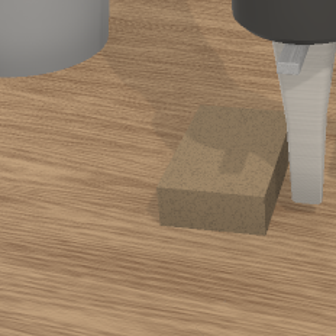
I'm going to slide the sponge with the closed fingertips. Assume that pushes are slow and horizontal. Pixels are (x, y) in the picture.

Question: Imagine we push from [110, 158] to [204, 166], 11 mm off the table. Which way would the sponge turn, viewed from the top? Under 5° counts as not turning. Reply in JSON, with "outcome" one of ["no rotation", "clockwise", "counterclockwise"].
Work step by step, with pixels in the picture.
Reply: In the picture, it goes mostly right.
The center of mass is at [230, 165].
The push's line passes through the center of mass.
Pushing right, through the center of mass, slides it with almost no turn.
Answer: {"outcome": "no rotation"}
